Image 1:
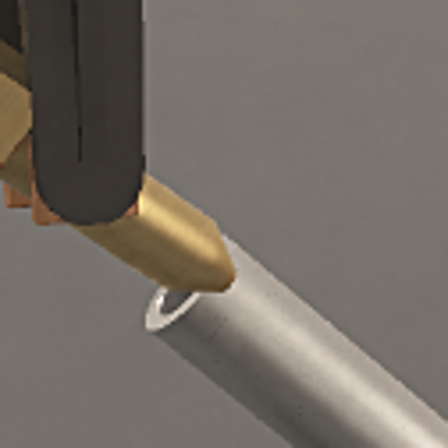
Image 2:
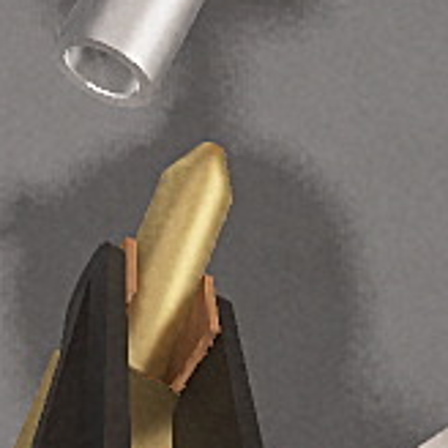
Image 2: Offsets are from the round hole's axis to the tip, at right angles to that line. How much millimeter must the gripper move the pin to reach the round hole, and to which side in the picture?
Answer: 20.5 mm to the left
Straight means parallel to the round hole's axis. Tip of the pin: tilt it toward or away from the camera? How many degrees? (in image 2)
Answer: Away, 6°
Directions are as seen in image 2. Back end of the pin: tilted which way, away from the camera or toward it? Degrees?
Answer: Away from the camera, 6°
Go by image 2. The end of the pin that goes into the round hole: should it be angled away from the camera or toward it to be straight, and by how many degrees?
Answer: Away from the camera, 6°
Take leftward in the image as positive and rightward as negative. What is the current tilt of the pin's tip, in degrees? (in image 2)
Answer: 4°
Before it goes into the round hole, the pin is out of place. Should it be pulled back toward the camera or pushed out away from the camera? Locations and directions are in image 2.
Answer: Pulled back
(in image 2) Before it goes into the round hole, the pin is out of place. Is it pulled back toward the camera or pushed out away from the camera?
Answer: Pushed out
